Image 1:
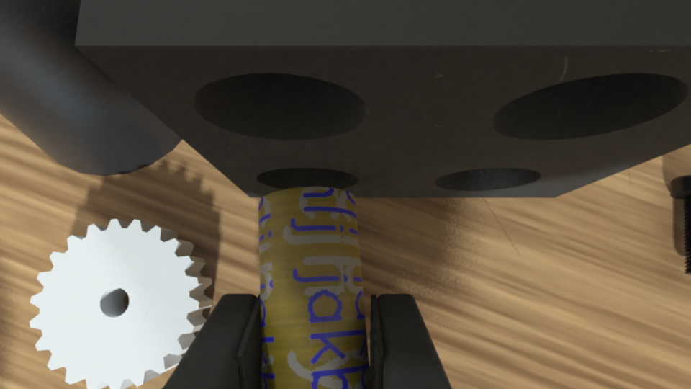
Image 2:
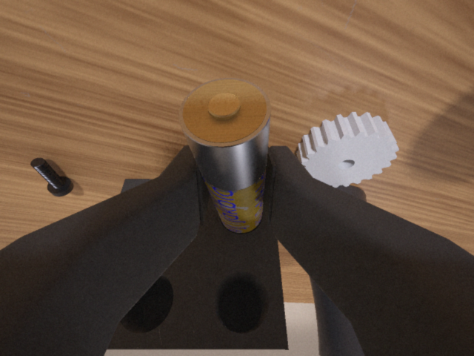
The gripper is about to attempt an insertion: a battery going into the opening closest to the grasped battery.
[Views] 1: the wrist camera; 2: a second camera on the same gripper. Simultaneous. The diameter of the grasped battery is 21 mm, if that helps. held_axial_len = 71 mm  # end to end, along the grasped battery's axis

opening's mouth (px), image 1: (308, 180)
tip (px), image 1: (307, 200)
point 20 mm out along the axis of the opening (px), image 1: (306, 270)
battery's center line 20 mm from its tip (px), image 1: (312, 293)
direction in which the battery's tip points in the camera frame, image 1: [-0.08, -0.95, 0.30]
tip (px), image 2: (240, 212)
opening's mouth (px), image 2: (240, 212)
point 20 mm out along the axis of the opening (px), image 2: (241, 193)
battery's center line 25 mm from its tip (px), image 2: (237, 191)
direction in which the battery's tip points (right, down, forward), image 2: [0.07, 0.47, 0.88]
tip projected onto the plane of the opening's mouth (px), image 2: (240, 216)
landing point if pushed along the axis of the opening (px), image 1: (307, 178)
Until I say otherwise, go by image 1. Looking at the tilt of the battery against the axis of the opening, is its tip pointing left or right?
left
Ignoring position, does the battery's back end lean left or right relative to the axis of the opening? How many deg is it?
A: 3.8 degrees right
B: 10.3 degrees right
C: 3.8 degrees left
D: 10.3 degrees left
A
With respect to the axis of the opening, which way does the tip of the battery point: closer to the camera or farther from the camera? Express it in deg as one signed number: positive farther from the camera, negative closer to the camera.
6.4
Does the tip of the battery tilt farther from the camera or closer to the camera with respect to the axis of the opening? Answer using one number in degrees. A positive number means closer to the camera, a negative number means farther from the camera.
-6.4
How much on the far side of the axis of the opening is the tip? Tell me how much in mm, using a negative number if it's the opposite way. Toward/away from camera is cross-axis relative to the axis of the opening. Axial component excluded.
-1.9
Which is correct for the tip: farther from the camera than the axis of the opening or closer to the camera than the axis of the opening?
closer
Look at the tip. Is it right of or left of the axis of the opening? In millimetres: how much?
0.1 mm left
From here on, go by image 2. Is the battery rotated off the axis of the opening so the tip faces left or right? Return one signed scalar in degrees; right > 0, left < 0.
4.0
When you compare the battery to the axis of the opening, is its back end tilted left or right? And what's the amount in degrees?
4.0 degrees left
